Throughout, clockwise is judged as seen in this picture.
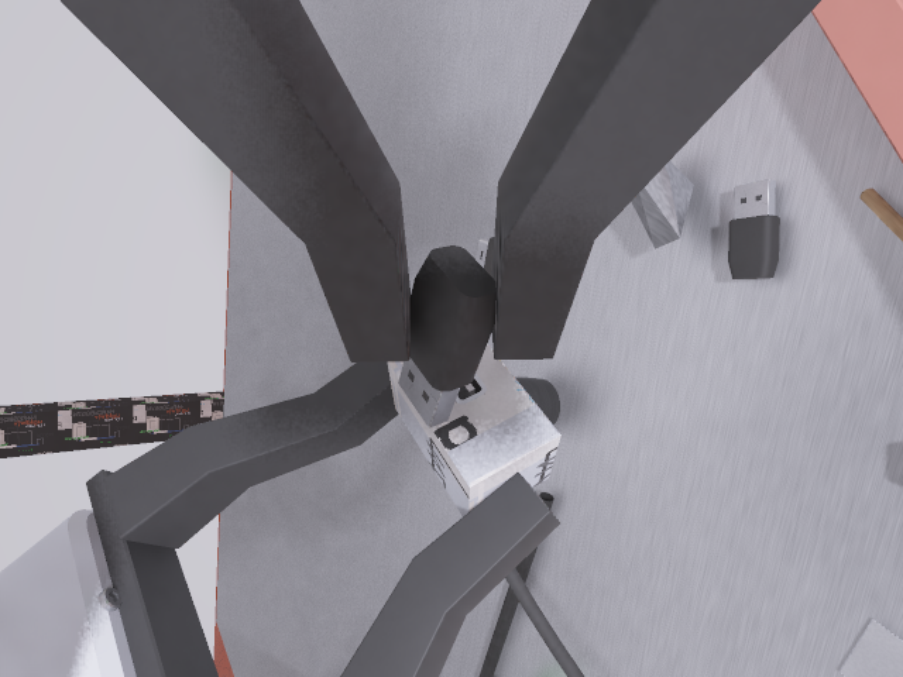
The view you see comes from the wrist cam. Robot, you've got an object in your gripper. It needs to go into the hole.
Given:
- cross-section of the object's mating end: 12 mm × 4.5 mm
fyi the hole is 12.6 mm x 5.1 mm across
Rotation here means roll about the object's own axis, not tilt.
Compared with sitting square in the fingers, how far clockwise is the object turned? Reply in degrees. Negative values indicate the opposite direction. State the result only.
-32.8

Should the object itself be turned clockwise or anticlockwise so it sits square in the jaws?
clockwise
